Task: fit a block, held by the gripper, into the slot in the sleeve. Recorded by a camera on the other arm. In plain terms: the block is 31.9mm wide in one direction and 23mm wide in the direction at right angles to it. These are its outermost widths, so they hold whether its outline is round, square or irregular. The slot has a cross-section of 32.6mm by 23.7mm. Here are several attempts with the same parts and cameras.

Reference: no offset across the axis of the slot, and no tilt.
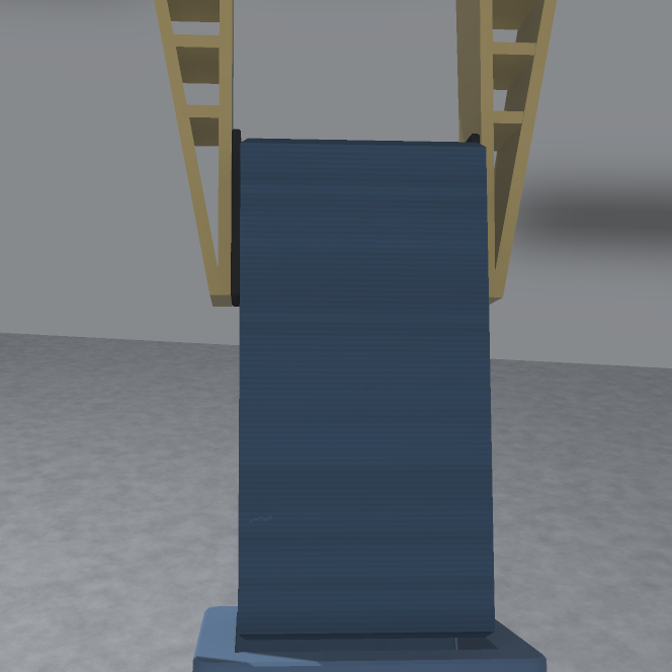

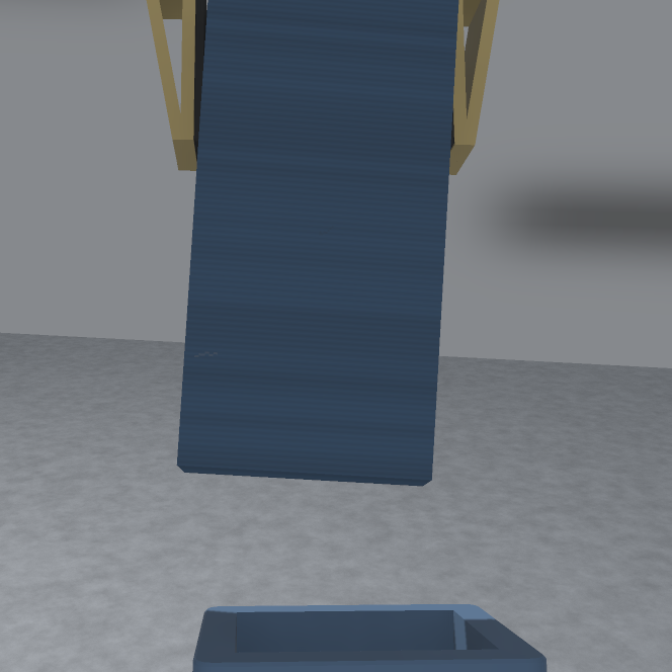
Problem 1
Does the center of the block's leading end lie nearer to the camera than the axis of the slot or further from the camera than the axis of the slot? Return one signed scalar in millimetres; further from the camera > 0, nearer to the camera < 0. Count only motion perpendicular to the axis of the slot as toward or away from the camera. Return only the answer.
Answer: -1
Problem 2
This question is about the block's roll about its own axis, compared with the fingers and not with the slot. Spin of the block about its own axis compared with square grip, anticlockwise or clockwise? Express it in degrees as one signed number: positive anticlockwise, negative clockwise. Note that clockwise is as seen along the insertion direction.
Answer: 0
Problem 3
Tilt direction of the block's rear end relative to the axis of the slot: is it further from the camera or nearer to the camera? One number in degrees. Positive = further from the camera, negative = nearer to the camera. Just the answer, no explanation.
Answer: -2
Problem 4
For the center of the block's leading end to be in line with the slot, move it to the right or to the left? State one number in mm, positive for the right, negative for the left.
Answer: 8
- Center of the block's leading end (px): [299, 471]
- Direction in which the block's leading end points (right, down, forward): [-0.06, 1.00, -0.04]

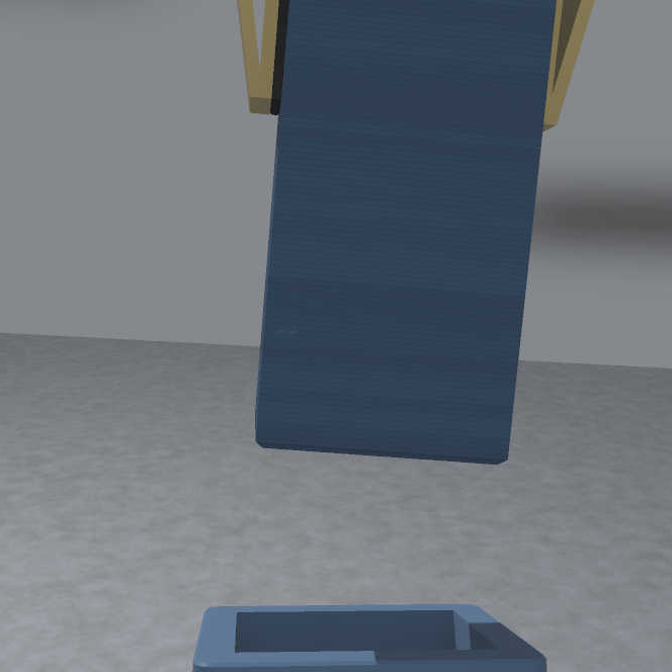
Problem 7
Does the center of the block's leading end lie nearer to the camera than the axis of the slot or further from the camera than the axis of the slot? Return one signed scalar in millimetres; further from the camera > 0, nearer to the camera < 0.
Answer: 0
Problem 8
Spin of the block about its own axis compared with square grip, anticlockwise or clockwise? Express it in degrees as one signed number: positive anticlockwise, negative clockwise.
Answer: 0
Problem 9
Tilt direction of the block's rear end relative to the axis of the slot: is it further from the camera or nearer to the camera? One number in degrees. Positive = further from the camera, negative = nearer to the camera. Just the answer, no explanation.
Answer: -10
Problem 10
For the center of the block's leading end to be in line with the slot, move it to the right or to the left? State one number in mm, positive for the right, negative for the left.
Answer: -2
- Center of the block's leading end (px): [369, 441]
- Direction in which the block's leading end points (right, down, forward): [-0.08, 0.99, 0.09]

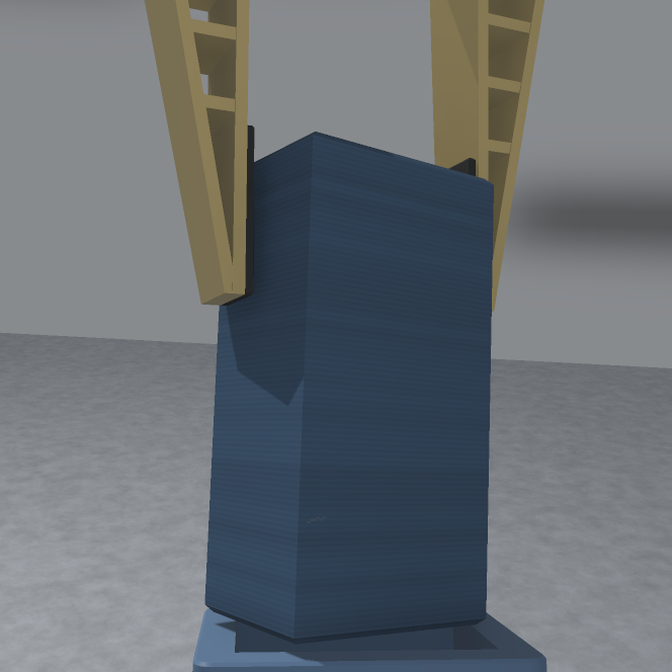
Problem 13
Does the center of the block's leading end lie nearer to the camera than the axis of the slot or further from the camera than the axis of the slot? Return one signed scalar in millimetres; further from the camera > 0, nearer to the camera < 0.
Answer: 3
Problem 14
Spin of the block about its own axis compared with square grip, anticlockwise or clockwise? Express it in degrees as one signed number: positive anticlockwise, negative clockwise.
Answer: 10
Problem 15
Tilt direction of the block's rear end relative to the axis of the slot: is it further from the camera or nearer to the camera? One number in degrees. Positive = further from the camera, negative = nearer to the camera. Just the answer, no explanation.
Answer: 1
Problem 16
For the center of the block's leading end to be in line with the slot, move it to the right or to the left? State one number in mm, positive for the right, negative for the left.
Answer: 2
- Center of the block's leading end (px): [344, 618]
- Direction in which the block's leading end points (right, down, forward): [-0.04, 0.99, -0.09]

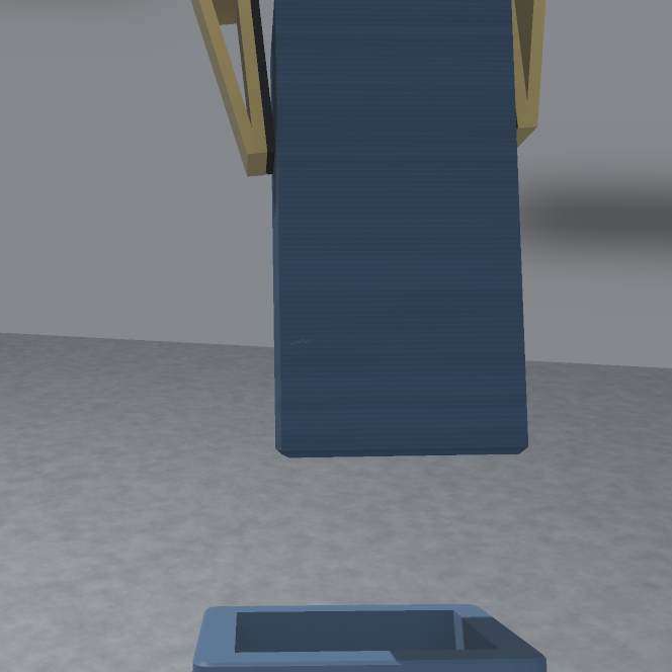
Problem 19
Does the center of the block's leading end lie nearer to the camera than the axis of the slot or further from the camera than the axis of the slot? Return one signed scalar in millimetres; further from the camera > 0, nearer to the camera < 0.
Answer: 3
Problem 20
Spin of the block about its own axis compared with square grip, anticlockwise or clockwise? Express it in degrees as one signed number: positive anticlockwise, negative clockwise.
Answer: 0
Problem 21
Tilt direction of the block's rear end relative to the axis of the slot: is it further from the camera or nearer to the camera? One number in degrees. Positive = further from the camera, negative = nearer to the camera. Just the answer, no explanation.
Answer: 0
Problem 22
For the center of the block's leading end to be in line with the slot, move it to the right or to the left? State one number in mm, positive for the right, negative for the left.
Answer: -5
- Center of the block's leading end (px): [391, 454]
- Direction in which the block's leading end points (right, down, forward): [0.02, 1.00, -0.08]
